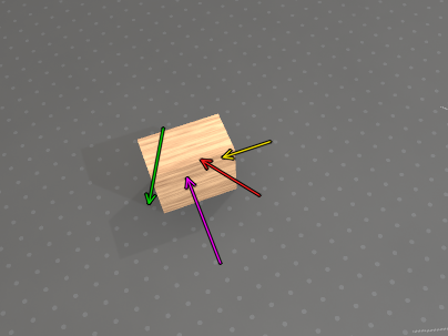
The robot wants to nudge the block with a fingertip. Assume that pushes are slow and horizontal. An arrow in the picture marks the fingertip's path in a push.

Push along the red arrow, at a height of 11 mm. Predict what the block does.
It slides, and turns counterclockwise by about 45° (seen from above).
